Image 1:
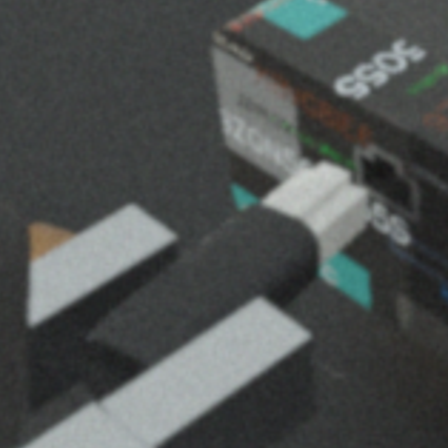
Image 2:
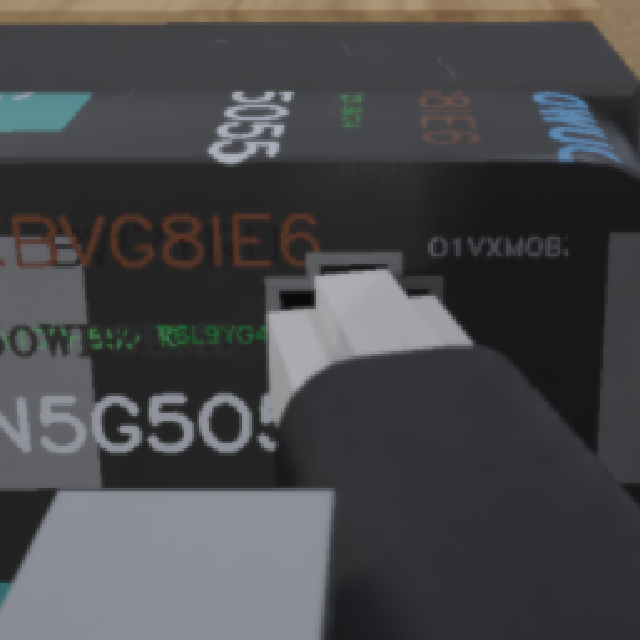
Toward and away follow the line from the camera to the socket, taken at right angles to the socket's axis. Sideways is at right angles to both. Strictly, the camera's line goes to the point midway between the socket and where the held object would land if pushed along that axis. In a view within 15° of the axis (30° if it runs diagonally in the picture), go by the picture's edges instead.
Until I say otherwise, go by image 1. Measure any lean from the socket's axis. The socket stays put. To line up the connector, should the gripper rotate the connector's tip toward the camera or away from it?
Rotate the tip 15° toward the camera.

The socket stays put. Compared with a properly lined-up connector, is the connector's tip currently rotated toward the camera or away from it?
The tip is rotated 15° away from the camera.

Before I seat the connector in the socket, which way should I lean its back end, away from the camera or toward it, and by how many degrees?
Away from the camera, by 15 degrees.

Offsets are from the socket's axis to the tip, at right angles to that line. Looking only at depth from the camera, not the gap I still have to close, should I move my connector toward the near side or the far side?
Toward the far side.

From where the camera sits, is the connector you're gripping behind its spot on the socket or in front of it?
In front

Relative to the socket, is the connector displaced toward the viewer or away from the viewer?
Toward the viewer

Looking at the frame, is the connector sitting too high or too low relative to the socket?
Too high

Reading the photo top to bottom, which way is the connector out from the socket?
Toward the top

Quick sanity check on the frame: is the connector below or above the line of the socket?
Above
